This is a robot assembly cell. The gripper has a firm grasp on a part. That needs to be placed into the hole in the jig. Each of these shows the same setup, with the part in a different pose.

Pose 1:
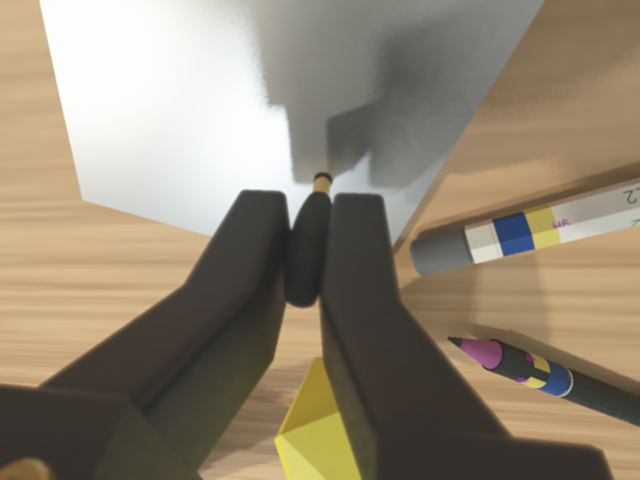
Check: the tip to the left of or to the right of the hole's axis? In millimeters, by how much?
0 mm

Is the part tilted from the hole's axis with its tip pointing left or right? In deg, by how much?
0.0°

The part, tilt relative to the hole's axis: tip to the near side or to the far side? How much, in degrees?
0.0°
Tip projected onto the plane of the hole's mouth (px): (323, 180)
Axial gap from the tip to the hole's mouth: 0 mm

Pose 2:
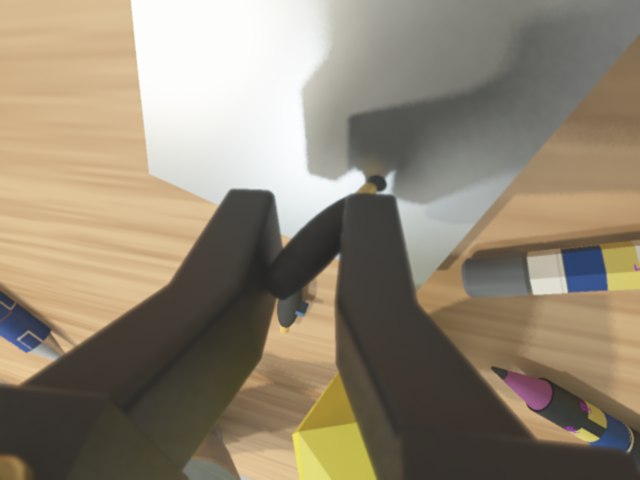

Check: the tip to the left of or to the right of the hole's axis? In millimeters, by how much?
1 mm left

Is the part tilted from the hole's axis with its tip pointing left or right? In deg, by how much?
15.3° right

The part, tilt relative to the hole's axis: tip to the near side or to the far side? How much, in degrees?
4.5° to the near side
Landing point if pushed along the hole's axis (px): (372, 186)
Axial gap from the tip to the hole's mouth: 0 mm

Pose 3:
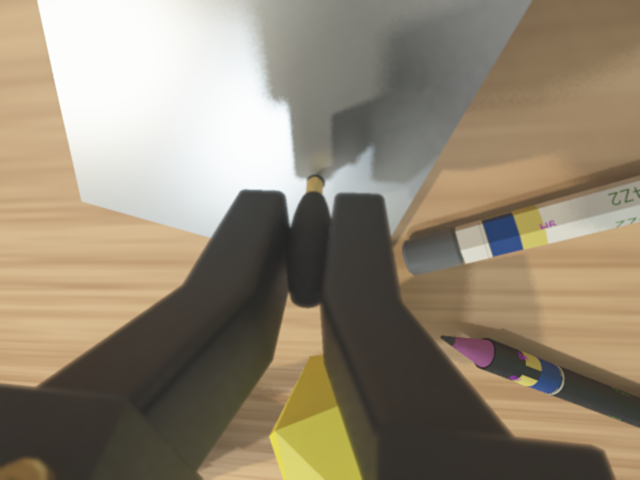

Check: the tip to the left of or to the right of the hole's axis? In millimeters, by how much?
0 mm

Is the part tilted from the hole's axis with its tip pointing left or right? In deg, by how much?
4.7° left

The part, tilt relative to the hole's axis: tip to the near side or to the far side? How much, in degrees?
1.3° to the far side
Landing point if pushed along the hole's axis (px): (315, 177)
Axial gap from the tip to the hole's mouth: 1 mm

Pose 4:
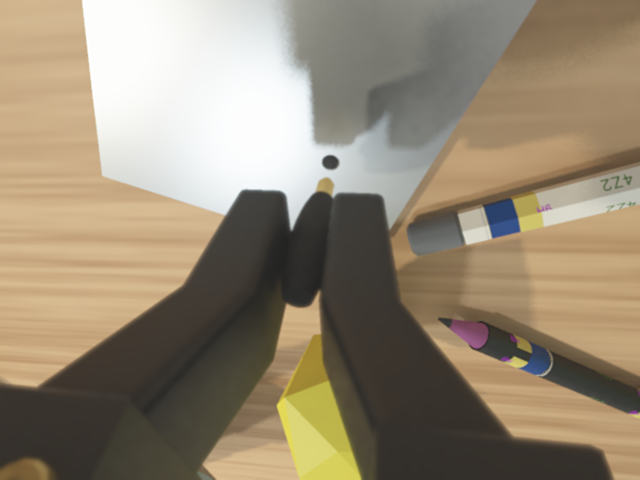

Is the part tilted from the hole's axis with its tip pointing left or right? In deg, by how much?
2.3° right

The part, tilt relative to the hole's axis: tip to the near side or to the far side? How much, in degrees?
0.3° to the near side
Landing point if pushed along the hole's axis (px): (330, 158)
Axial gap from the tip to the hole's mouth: 9 mm

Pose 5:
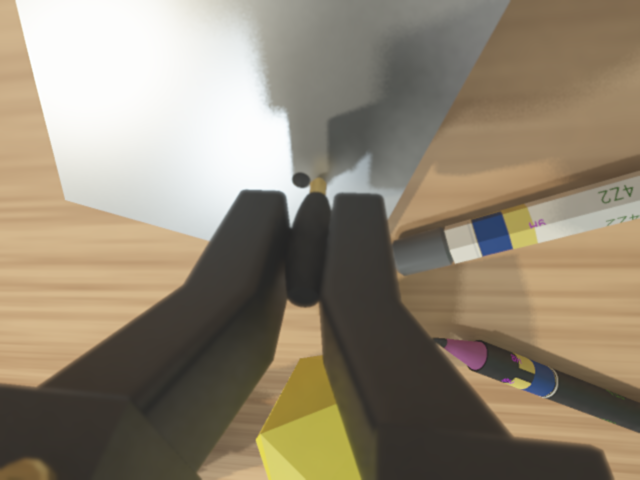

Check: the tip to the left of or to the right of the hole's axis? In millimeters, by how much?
4 mm right

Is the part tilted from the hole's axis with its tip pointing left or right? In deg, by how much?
2.2° left

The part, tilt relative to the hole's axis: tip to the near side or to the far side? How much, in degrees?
0.9° to the far side
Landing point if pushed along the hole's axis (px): (319, 181)
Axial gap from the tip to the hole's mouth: 0 mm

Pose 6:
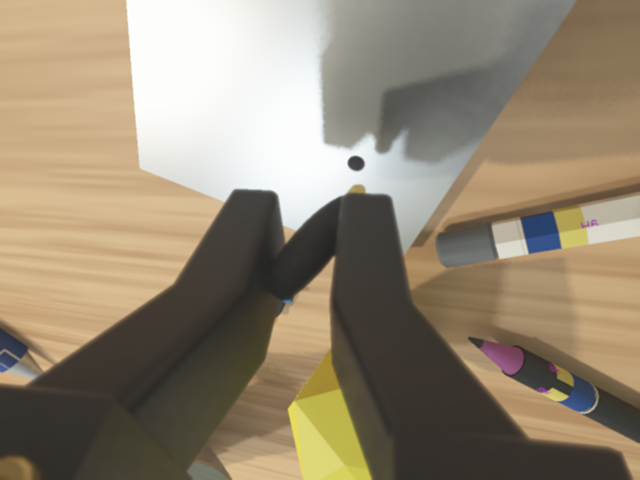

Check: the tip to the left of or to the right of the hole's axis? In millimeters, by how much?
3 mm right

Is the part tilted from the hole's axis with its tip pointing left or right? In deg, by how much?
14.4° right
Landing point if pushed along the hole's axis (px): (367, 166)
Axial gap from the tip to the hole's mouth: 9 mm
